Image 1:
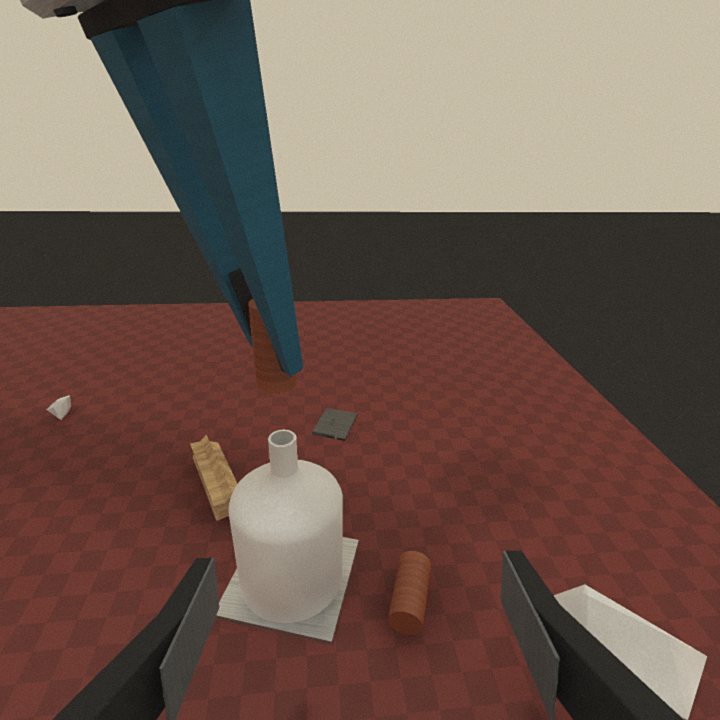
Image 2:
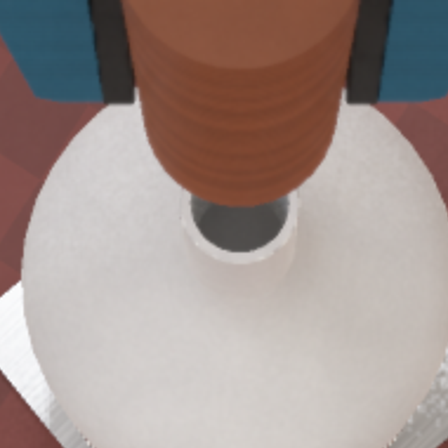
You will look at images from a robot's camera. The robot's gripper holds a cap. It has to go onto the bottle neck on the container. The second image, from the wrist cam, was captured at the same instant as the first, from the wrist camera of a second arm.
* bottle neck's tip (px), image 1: (282, 437)
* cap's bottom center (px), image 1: (276, 383)
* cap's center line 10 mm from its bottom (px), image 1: (275, 359)
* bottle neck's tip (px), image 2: (239, 202)
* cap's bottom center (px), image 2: (240, 110)
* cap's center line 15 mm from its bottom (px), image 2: (240, 41)
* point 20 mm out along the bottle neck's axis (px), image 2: (239, 138)
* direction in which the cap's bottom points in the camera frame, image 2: [0.00, -0.01, 1.00]
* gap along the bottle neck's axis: 26 mm
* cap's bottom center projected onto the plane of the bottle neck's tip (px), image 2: (240, 196)
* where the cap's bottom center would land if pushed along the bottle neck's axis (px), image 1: (280, 438)
